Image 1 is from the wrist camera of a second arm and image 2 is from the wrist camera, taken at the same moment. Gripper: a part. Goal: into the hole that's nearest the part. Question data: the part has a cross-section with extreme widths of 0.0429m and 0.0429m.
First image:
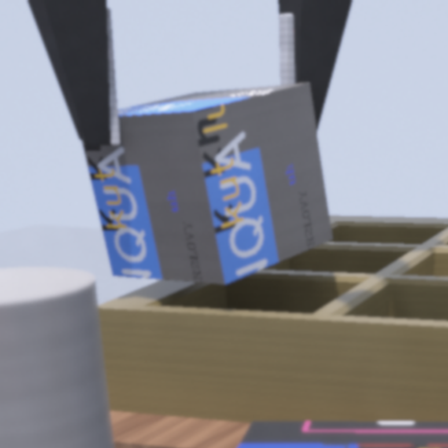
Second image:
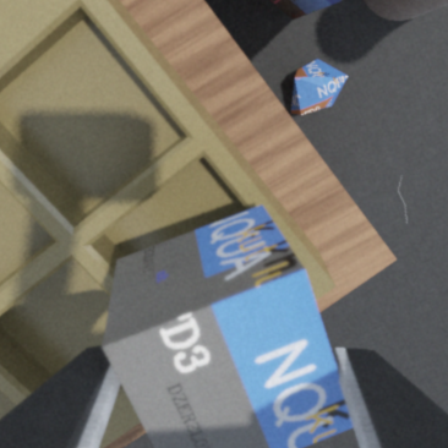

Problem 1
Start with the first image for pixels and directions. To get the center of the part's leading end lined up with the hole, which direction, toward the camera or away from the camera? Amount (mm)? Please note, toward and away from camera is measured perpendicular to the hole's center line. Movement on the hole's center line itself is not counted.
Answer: Toward, 4.4 mm
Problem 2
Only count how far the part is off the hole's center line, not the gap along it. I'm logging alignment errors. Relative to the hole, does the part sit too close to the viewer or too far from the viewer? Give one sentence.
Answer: It sits too far from the viewer.
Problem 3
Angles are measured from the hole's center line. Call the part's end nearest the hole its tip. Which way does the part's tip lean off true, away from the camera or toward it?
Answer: Away
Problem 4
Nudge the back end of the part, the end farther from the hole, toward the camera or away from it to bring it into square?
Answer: Away from it
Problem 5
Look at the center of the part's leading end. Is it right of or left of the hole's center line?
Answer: Left
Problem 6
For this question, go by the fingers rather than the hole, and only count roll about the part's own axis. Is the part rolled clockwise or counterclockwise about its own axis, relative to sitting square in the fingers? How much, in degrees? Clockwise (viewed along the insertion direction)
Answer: Counterclockwise, 20°
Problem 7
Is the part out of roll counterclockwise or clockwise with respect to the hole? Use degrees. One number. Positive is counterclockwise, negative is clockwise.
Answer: -19
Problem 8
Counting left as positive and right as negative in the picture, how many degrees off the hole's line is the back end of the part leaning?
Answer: 7°
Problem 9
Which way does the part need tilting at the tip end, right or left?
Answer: Left
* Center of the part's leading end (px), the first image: [223, 257]
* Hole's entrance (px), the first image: [262, 290]
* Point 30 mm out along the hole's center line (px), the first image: [256, 178]
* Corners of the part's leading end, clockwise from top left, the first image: [112, 276], [222, 236], [333, 239], [225, 284]
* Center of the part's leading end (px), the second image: [215, 295]
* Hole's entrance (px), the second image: [192, 257]
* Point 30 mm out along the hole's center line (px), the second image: [186, 306]
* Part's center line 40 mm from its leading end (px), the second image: [237, 384]
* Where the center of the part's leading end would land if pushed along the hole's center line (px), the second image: [216, 282]
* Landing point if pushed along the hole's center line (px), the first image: [225, 289]
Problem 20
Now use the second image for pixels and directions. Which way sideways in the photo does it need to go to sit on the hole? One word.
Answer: left
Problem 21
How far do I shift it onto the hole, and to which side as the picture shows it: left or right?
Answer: 7.7 mm to the left
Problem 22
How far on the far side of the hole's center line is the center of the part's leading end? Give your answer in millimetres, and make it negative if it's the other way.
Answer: 7.8
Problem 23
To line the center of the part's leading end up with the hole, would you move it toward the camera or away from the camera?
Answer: Toward
